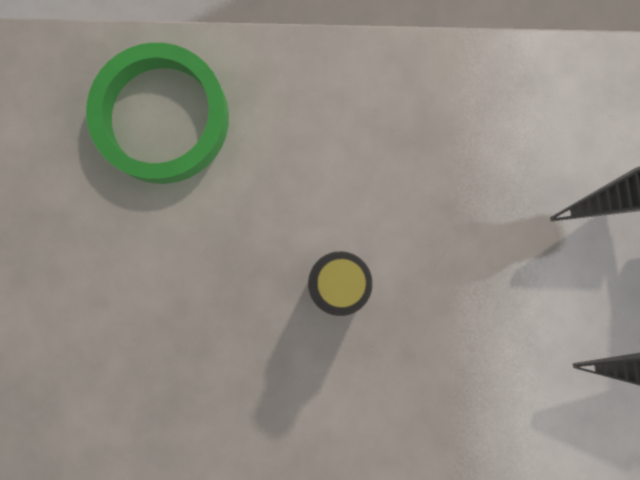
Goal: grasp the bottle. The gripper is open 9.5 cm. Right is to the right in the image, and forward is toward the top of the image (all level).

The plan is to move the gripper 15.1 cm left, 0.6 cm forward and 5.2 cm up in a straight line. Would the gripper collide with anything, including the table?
No
